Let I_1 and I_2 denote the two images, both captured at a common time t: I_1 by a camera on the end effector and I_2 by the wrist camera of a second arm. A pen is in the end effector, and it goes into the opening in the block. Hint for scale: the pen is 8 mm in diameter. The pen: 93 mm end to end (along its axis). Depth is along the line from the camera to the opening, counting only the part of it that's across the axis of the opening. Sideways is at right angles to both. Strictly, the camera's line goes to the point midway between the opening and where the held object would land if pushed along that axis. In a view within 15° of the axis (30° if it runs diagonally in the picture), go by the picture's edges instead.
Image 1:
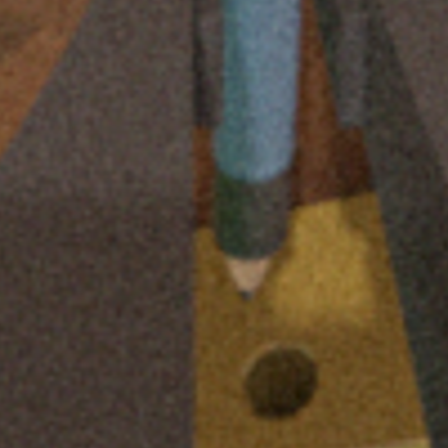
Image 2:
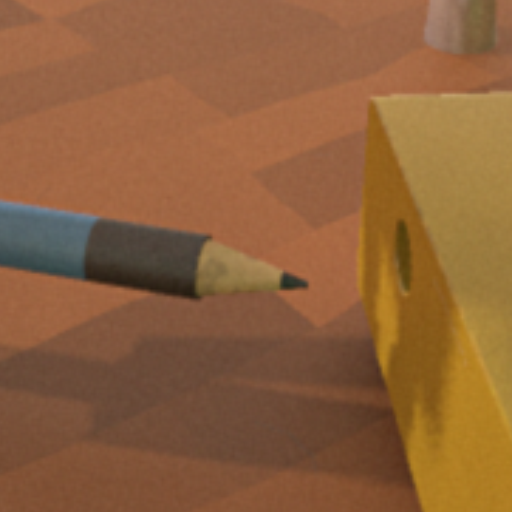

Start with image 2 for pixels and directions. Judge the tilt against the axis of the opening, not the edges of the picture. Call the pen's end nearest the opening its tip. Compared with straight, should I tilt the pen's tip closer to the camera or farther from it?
Farther from the camera.
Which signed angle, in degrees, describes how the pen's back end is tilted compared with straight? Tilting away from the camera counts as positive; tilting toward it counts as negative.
+16°
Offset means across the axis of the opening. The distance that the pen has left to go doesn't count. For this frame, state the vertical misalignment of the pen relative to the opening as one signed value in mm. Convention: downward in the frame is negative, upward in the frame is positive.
-3 mm
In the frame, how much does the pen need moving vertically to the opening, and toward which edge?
3 mm, toward the top edge
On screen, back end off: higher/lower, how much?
Higher, 12°
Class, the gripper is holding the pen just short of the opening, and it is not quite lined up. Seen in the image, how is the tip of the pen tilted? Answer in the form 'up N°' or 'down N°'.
down 12°
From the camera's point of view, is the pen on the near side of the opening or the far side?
The far side.
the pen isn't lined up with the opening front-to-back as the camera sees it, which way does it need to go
forward, toward the camera
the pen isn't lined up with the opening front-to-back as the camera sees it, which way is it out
back, away from the camera
